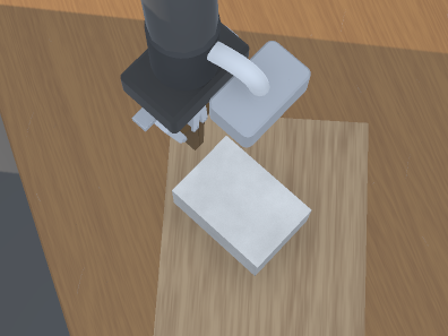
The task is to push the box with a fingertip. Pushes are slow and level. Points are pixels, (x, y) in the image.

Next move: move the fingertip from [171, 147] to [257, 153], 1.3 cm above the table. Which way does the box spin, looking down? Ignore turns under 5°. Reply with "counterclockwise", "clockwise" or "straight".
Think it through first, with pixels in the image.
In the image, it goes mostly right.
The center of mass is at [240, 206].
The push's line passes above the center of mass.
Pushing right, above the center of mass, turns it clockwise.
Answer: clockwise
